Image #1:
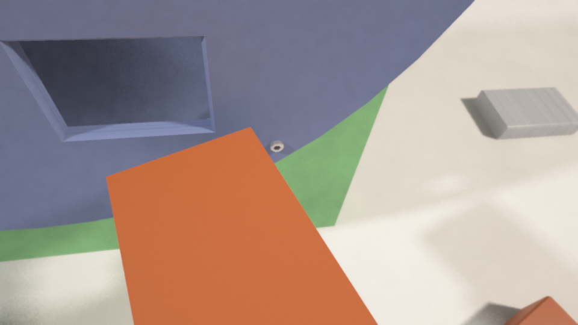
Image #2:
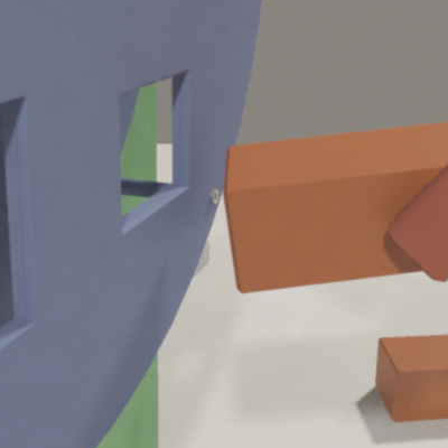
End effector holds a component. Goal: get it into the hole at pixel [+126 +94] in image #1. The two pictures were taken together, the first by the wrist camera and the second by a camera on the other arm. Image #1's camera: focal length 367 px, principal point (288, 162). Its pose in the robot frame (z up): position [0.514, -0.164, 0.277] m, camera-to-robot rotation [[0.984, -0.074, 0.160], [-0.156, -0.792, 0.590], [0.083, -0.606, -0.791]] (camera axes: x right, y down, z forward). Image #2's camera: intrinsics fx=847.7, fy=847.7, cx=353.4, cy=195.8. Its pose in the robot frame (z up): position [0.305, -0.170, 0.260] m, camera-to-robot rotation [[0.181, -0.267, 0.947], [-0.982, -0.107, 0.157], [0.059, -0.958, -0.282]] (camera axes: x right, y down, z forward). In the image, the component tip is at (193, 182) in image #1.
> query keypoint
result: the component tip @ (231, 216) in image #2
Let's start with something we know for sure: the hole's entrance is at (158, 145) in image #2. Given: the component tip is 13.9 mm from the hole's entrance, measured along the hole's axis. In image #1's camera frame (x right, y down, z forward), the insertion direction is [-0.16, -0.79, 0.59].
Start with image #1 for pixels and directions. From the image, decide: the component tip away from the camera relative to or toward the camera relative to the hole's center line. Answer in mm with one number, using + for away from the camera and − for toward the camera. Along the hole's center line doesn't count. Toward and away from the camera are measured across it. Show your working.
Image #1: leading end at (193, 182), hole at (126, 94)
Image #2: leading end at (231, 216), hole at (158, 145)
Let g be the gap along the axis, d the offset away from image #1's camera, and s the offset to the right in image #1
s ≈ 17.8 mm
In image #1 it looks 19.9 mm out along the axis: 0.69 g + 0.72 d - 0.09 s = 19.9
In image #2 it looks 16.2 mm across the axis (down is positive): 1.0 d - 0.03 s = 16.2
Solving: g = 13.7 mm, d = 16.7 mm
Answer: +16.7

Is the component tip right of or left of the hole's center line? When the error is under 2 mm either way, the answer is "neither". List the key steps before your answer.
Leading end at (193, 182), hole at (126, 94)
Gap along the axis ≈ 13.9 mm
Pushed straight in, it lands at (193, 143)
Its miss has a component of 69.8 px right
Scale that way ≈ 3.93 px/mm
Offset = 69.8 / 3.93 = 17.8 mm
Answer: right

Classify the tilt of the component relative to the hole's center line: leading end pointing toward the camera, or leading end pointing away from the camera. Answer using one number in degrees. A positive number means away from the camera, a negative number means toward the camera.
+12

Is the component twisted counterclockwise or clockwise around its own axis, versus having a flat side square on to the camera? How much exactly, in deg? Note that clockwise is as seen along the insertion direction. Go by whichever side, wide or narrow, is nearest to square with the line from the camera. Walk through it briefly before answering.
Across its leading end, its midline runs from (130, 206) to (250, 161)
Square to the camera, that would run from (131, 207) to (250, 160)
So it's rolled about 2° clockwise
Answer: clockwise, 2 deg

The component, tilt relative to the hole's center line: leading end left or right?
left

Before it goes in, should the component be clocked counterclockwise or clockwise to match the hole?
clockwise
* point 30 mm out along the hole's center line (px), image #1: (110, 198)
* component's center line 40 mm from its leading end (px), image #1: (247, 315)
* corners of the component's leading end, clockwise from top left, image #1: (112, 175), (245, 128), (255, 188), (146, 231)
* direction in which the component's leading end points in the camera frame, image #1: [-0.44, -0.64, 0.63]
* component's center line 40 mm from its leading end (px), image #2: (384, 198)
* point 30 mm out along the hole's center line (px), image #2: (280, 158)
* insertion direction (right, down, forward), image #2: [-0.98, -0.11, 0.16]
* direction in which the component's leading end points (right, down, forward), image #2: [-0.99, 0.12, -0.08]
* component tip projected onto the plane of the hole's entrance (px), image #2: (179, 210)

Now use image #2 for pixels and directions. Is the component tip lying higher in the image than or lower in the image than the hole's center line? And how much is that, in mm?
lower, 15.4 mm

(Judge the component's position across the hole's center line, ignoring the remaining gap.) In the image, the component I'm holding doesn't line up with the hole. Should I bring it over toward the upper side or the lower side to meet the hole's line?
upper

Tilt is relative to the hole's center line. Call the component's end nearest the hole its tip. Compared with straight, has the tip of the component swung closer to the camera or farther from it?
closer

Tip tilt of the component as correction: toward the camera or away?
As correction, the tip should be tilted 14° away from the camera.
